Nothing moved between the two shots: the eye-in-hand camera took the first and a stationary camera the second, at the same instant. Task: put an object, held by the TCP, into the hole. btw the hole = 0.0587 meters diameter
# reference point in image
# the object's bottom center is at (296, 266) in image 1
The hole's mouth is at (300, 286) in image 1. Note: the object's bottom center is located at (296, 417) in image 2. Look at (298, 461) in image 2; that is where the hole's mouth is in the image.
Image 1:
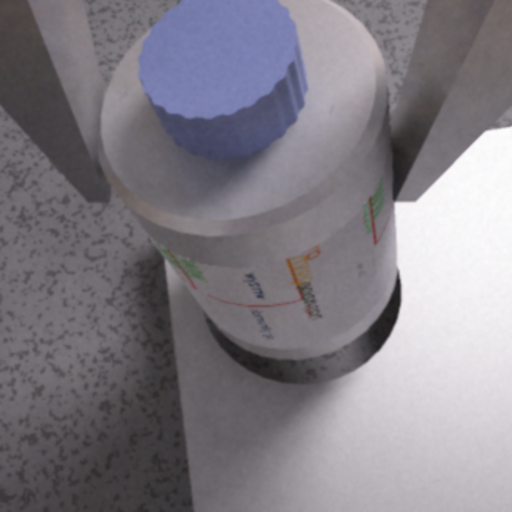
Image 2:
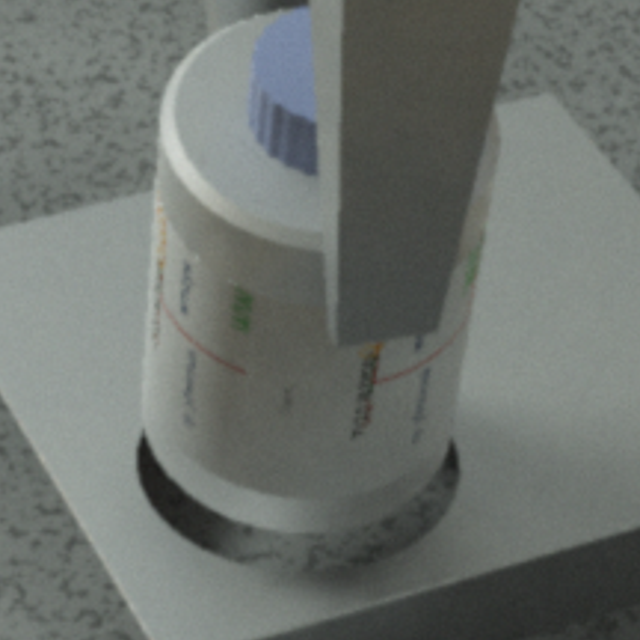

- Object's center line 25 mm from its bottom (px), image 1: (280, 223)
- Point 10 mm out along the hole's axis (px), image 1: (300, 272)
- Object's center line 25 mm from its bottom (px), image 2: (307, 323)
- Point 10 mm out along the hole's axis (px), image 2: (300, 419)
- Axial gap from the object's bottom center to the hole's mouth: 11.8 mm
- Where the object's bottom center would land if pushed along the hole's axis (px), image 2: (293, 467)
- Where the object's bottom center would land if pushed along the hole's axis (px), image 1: (295, 283)

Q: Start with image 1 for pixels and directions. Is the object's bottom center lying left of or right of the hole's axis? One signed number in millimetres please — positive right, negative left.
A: -1.4

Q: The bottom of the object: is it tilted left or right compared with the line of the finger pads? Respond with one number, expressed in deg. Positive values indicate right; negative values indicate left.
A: +13

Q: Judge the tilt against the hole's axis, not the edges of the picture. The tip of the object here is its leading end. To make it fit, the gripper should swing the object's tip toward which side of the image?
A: Left

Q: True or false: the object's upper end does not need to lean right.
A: false

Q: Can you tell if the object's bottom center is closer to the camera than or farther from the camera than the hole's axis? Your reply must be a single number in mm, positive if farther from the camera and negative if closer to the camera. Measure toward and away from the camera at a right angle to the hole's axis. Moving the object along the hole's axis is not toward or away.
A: +1.1

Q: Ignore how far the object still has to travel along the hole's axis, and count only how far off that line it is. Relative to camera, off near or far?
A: Far
